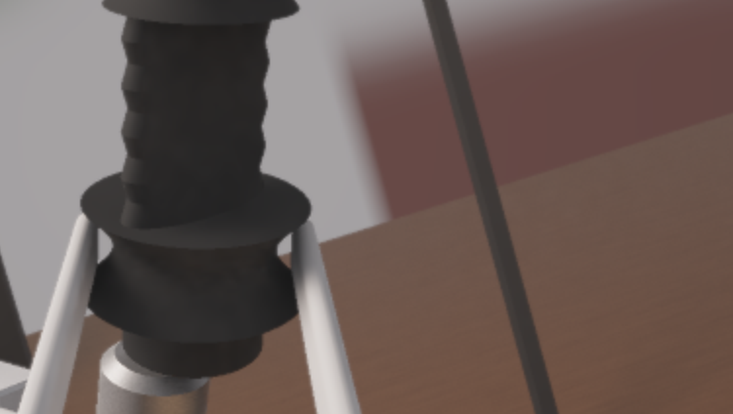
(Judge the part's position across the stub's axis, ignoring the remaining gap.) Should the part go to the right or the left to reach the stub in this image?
The left
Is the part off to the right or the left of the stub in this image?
The right
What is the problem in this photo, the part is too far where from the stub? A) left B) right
B
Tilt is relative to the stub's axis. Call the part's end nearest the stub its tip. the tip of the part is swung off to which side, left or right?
right
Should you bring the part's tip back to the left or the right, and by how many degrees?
The left, 4°
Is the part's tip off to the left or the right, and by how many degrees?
The right, 4°
